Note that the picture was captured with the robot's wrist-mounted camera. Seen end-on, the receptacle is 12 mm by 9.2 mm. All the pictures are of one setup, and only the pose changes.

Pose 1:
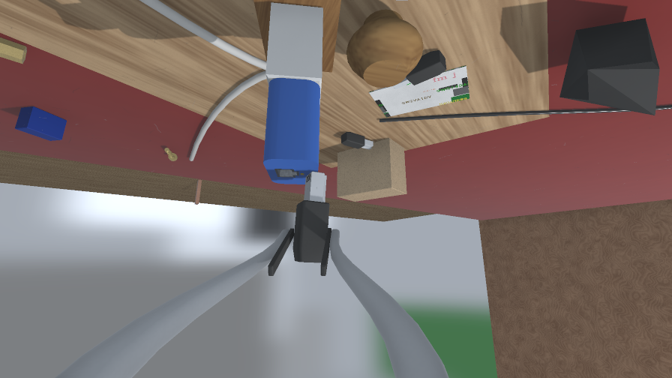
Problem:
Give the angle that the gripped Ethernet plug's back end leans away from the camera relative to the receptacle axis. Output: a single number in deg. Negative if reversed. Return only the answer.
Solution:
1.5
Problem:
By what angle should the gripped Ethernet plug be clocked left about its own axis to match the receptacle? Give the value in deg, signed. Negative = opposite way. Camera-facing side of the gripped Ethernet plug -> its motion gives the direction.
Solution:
15.4
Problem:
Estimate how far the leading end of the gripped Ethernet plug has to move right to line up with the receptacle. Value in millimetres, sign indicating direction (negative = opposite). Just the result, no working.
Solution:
-14.9
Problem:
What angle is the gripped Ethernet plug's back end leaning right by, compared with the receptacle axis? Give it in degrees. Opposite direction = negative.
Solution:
-2.8
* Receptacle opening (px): [285, 173]

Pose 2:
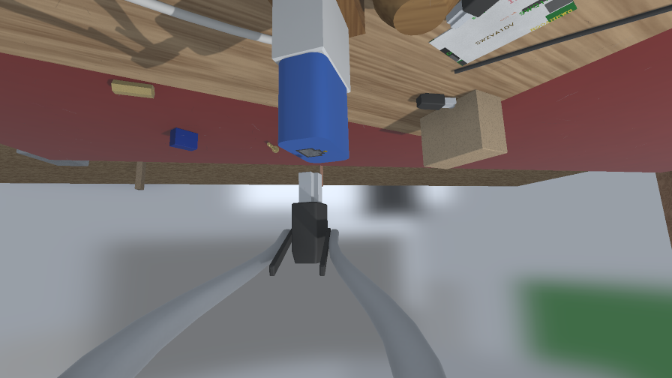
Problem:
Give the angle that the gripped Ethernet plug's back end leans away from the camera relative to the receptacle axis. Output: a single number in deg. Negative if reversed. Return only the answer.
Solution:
-0.1
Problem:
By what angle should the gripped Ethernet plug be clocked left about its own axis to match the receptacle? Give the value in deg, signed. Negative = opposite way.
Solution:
0.0
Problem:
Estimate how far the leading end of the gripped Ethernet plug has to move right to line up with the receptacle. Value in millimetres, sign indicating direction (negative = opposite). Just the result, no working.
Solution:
0.2
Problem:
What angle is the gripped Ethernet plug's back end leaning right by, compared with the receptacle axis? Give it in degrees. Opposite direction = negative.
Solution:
-0.1
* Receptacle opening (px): [309, 152]

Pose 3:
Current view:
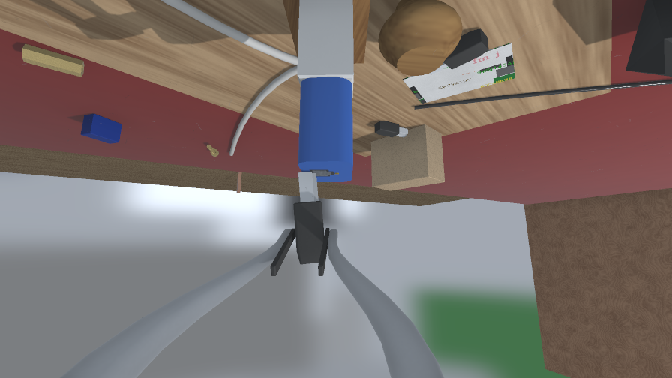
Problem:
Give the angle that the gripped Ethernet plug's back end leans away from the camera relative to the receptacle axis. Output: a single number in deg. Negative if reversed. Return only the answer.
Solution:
0.7
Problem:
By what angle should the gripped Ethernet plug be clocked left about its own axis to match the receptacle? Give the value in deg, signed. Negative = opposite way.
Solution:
7.6
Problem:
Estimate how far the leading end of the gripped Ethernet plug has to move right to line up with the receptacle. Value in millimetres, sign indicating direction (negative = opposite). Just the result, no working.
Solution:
7.6
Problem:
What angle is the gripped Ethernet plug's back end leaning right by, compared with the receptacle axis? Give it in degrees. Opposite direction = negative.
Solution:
5.6
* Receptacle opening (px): [320, 173]

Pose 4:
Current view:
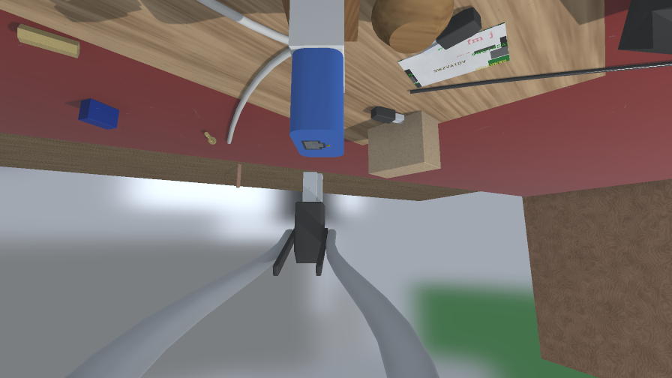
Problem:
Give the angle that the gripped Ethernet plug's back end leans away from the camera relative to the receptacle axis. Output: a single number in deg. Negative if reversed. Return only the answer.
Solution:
0.0
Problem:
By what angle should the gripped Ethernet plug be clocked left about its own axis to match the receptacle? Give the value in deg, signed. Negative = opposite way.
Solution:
0.0
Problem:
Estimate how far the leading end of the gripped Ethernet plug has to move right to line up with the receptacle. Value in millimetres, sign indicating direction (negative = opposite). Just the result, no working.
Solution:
0.0
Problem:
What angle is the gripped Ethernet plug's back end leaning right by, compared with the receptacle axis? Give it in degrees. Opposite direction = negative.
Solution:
-0.2
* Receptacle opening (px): [312, 145]

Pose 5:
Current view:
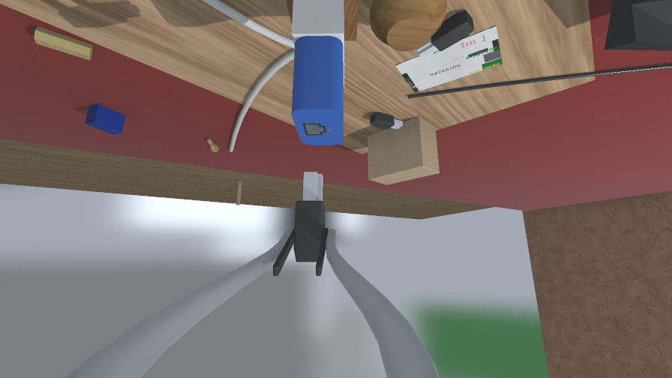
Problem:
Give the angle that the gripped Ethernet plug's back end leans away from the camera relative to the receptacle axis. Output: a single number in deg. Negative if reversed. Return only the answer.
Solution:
0.0
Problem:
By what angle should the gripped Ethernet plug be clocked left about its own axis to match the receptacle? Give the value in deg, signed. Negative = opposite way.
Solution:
0.0
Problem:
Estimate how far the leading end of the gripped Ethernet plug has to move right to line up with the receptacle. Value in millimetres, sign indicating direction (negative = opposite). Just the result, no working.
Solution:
0.0
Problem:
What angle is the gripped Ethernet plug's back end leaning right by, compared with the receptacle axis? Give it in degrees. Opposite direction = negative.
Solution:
0.0
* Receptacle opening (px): [313, 129]

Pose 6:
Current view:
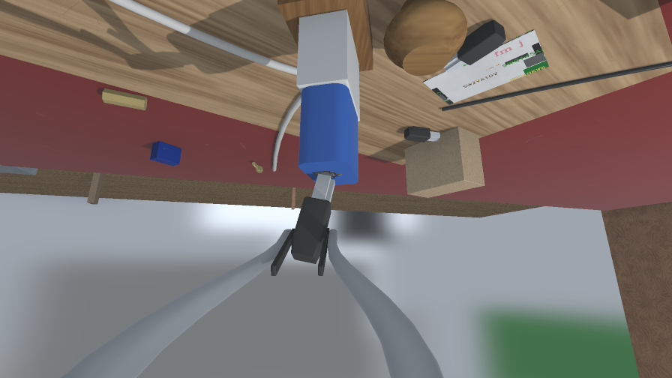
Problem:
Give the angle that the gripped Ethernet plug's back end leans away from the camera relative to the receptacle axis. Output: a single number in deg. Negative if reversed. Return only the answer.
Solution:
-13.9
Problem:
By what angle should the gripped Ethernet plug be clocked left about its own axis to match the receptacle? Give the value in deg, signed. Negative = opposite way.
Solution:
10.9
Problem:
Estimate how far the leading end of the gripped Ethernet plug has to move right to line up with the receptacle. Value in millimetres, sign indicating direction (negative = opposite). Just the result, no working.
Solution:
-0.4
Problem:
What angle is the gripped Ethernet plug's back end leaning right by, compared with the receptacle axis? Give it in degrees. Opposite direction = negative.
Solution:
-12.4
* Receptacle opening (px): [324, 175]

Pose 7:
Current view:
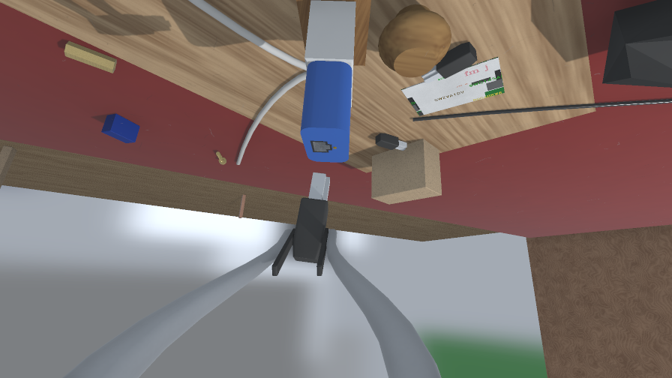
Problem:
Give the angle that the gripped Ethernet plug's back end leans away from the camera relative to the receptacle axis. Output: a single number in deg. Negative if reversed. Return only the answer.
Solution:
-5.3
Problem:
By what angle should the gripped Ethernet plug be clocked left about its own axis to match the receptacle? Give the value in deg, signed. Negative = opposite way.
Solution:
2.4
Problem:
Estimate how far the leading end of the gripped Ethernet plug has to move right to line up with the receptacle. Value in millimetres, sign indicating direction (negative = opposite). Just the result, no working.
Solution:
-1.3
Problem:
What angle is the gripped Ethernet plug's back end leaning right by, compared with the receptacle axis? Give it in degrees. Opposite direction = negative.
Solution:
-4.9
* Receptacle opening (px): [319, 146]
